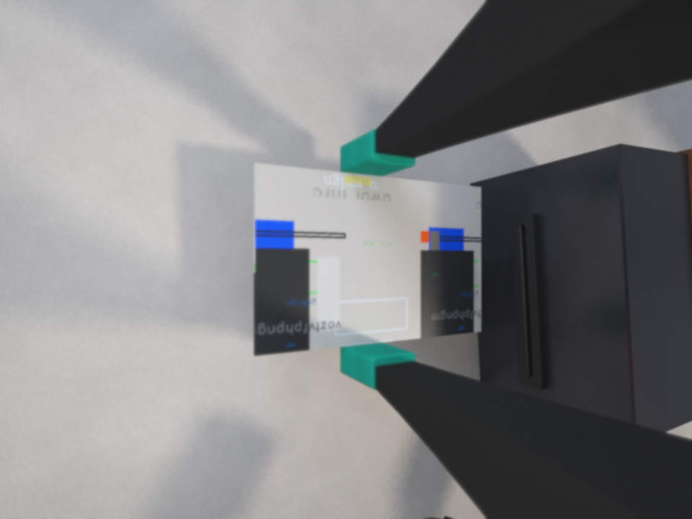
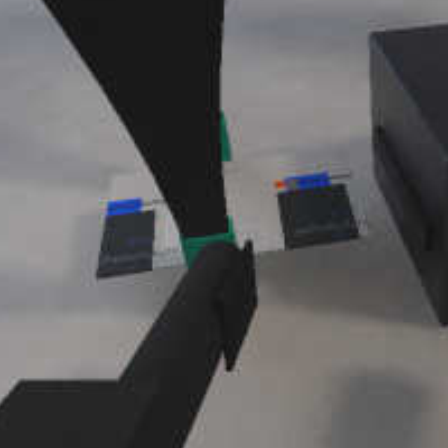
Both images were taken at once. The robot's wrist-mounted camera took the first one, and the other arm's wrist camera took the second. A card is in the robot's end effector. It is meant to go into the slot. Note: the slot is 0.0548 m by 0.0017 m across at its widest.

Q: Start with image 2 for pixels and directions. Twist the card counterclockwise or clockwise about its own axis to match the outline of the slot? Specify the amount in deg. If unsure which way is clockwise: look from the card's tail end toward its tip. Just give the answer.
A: counterclockwise, 2 degrees

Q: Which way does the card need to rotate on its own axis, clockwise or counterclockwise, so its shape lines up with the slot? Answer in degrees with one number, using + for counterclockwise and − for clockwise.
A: +2

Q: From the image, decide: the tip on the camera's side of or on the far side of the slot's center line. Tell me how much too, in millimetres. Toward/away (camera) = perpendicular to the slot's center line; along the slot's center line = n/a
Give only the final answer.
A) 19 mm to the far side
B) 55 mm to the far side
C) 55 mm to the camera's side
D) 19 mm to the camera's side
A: A

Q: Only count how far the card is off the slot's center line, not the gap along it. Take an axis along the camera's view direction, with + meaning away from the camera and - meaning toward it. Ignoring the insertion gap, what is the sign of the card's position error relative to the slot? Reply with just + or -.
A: +

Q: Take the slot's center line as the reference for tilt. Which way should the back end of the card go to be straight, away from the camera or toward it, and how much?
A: Toward the camera, 2 degrees.

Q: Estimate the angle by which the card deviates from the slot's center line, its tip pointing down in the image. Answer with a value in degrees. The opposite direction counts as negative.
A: +1

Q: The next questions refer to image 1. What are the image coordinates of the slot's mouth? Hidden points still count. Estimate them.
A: [526, 301]

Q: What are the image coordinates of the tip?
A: [480, 259]

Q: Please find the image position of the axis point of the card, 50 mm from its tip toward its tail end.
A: [365, 259]

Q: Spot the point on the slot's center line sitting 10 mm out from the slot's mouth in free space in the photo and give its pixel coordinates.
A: [506, 303]

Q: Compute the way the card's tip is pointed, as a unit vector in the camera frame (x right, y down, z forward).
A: [0.89, 0.00, 0.46]

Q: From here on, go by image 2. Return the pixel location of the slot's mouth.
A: [397, 183]

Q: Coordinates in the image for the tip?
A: [356, 187]

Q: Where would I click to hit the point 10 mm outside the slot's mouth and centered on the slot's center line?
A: [368, 188]

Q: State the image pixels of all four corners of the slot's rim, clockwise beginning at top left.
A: [377, 141], [420, 229], [420, 233], [377, 145]

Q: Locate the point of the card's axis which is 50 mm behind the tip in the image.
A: [214, 207]

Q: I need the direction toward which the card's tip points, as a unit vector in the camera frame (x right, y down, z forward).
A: [0.97, -0.14, 0.18]

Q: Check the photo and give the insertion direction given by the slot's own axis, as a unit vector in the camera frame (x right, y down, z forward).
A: [0.96, -0.16, 0.21]

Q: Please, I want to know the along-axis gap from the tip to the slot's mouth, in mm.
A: 11 mm

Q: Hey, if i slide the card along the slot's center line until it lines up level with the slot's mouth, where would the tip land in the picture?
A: [385, 183]

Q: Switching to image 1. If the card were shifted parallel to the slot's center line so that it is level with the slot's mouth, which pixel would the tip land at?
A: [501, 258]

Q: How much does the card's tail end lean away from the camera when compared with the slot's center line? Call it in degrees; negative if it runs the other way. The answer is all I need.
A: 0
